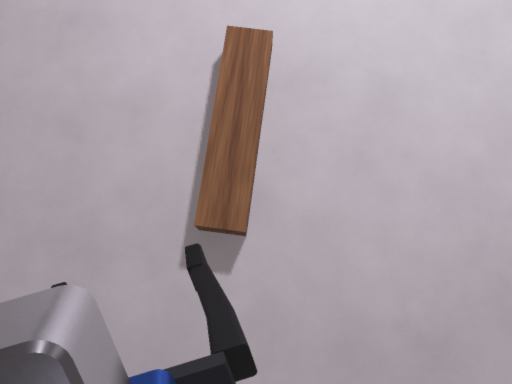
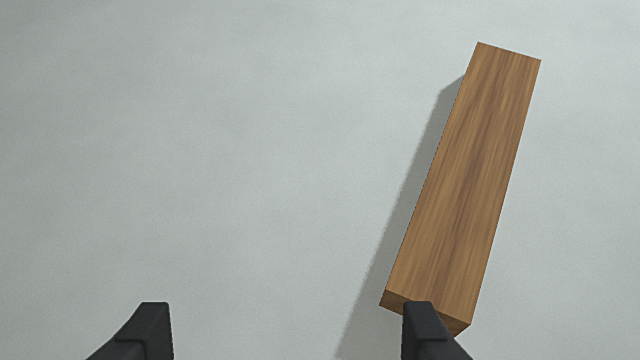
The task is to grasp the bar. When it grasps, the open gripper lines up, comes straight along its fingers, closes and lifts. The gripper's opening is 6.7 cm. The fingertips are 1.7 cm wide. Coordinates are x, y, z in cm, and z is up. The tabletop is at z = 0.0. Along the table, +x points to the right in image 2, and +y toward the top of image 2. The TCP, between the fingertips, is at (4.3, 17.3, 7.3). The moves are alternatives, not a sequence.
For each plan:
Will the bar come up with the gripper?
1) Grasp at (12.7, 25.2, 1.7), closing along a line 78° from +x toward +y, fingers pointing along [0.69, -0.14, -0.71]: No.
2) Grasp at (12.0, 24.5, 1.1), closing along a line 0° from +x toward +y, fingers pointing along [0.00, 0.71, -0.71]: Yes.
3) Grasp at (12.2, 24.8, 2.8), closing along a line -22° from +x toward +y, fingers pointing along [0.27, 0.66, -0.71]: Yes.
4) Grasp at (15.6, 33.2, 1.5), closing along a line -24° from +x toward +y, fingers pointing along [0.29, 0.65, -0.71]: Yes.
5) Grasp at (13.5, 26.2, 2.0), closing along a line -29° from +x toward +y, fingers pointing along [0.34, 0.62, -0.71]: Yes.
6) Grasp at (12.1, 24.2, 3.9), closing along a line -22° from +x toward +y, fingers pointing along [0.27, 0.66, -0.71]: No.
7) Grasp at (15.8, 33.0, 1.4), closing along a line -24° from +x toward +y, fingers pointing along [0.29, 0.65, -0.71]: Yes.
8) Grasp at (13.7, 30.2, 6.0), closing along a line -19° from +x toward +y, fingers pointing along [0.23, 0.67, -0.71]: No.
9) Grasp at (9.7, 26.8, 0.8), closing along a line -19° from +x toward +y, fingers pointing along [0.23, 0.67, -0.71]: No.
